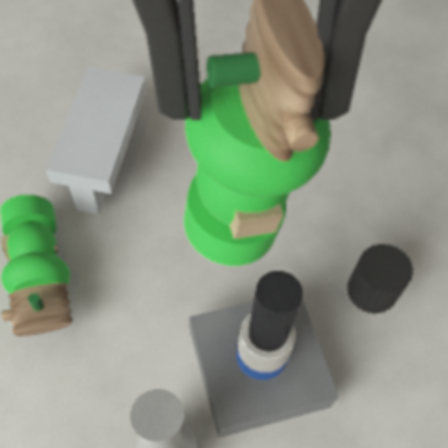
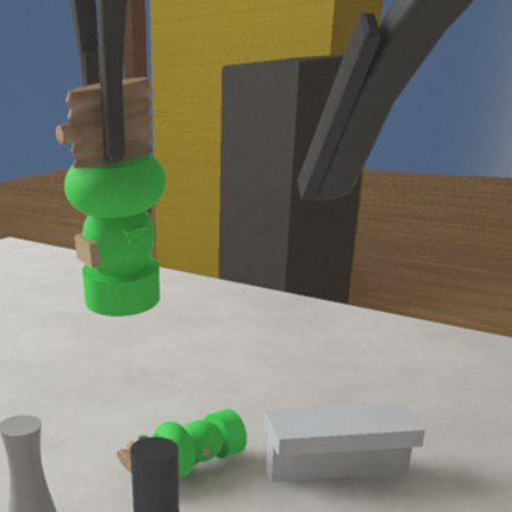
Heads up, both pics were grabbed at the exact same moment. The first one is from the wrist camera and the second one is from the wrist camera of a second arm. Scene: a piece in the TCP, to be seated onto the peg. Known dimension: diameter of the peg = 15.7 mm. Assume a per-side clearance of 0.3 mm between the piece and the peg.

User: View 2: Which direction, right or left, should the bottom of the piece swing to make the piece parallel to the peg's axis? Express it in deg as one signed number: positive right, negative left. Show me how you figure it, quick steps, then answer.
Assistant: Bottom at (122, 300)
30 mm back along its center line: (116, 205)
If it were straight, that would be at (117, 202)
The difference has a component of 0.9 px left
At about 3.41 px/mm, that's 0.9 / 3.41 = 0.3 mm
Its back end leans asin(0.3 / 30) = 1° that way, so its bottom points right
Answer: -1

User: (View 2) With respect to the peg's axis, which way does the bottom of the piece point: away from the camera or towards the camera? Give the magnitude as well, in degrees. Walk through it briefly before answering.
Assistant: Bottom at (122, 300)
30 mm back along its center line: (116, 205)
If it were straight, that would be at (117, 202)
The difference has a component of 2.2 px towards the camera
At about 0.65 px/mm, that's 2.2 / 0.65 = 3.4 mm
Its back end leans asin(3.4 / 30) = 7° that way, so its bottom points away from the camera
Answer: 7° away

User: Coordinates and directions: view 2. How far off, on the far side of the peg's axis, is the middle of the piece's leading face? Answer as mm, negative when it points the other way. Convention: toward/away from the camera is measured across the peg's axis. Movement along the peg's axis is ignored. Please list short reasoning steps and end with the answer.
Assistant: View 2: bottom at (122, 300), peg at (154, 448)
View 1: bottom at (230, 224), peg at (279, 291)
Let g be the gap along the axis, d the offset away from view 2's camera, and s the offset to the right in view 2
s ≈ -8.2 mm
In view 2 it looks 47.1 mm out along the axis: 0.86 g + 0.51 d + 0.01 s = 47.1
In view 1 it looks -16.3 mm across the axis (right is positive): -1.0 d - 0.03 s = -16.3
Solving: g = 45.1 mm, d = 16.5 mm
Answer: 16.5
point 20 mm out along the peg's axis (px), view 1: (287, 261)
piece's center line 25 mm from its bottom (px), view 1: (248, 164)
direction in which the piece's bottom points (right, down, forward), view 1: [-0.17, 0.39, 0.91]
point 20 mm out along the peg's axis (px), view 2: (152, 393)
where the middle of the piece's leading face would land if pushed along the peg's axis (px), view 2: (128, 425)
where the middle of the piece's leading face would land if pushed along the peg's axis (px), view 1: (224, 301)
